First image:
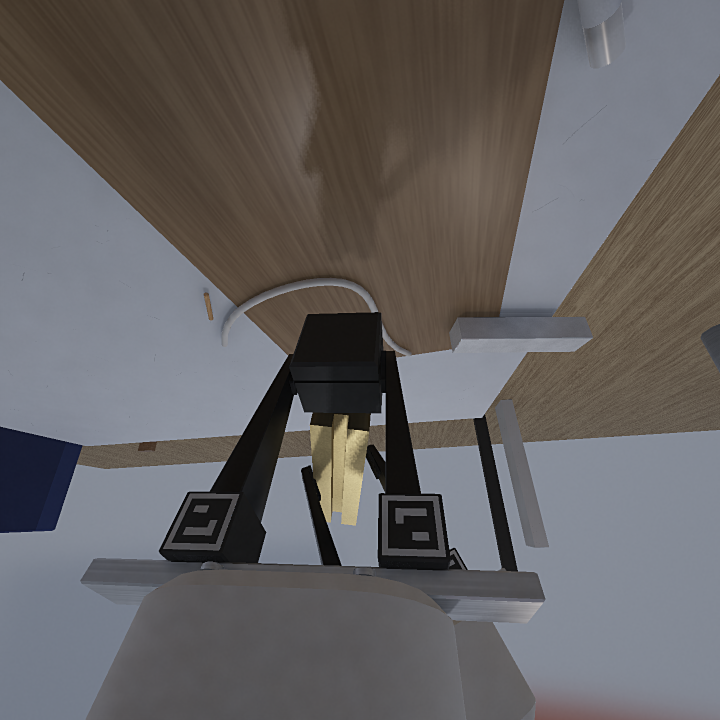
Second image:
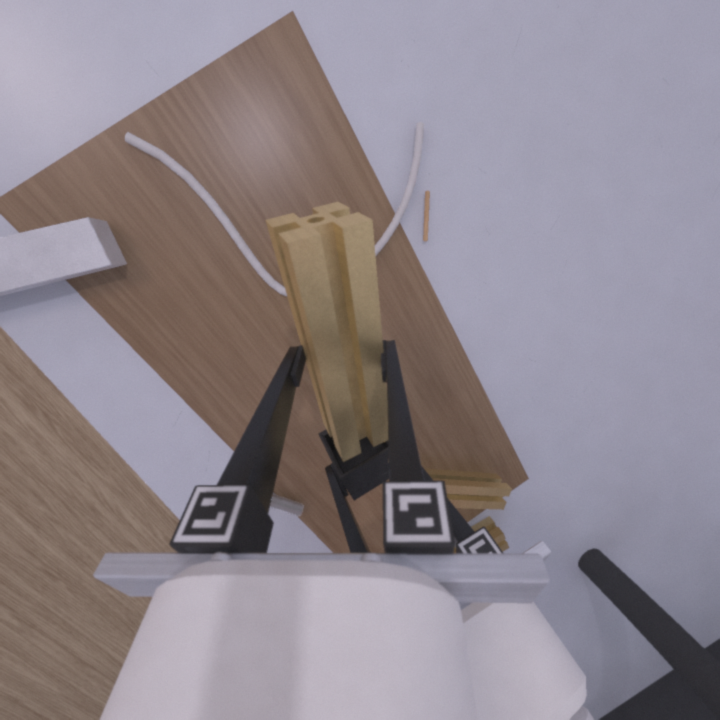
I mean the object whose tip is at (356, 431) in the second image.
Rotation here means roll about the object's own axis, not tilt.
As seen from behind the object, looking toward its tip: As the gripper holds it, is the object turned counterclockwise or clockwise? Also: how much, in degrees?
counterclockwise, 28°
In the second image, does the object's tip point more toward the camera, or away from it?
away
